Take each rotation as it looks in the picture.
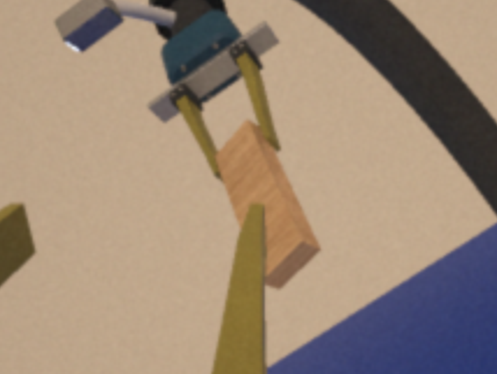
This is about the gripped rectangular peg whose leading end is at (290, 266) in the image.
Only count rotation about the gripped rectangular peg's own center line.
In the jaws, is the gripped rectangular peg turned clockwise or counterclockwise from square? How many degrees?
counterclockwise, 16°
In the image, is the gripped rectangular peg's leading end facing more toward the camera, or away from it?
toward
